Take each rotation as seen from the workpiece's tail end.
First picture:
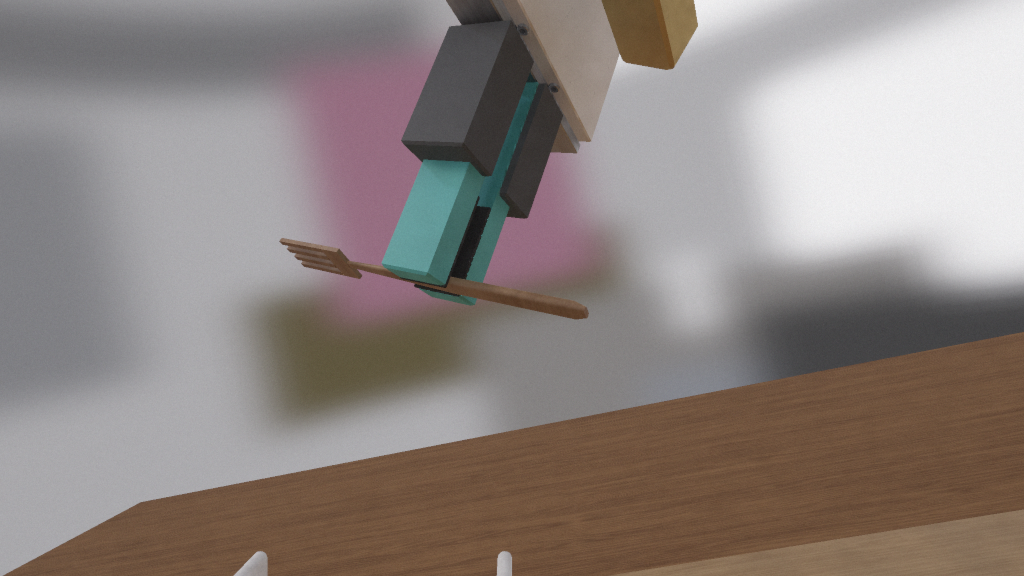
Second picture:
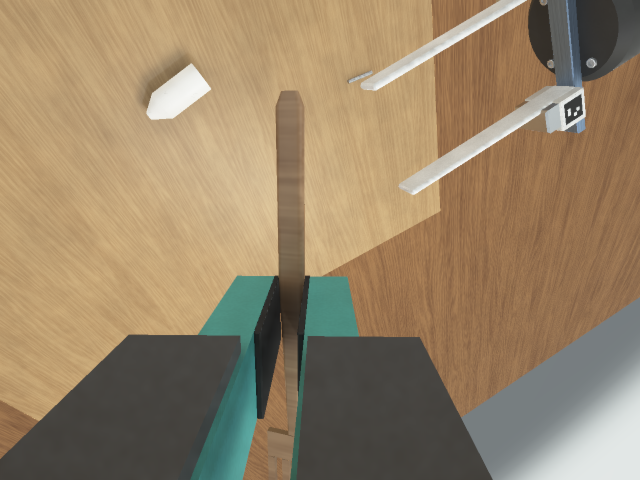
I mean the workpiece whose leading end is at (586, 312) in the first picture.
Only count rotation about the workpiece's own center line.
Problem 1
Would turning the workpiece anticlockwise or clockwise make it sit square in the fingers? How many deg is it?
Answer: 16 deg clockwise
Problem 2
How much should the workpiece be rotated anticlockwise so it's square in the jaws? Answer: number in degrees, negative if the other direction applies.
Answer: -16
